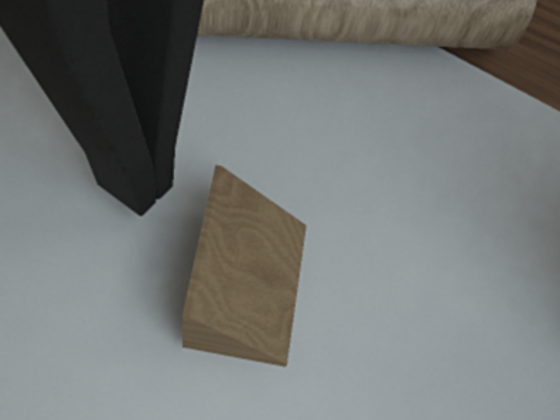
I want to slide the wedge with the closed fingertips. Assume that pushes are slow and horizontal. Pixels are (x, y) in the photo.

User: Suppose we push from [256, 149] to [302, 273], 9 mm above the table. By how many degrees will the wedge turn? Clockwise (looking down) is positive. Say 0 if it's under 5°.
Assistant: 33
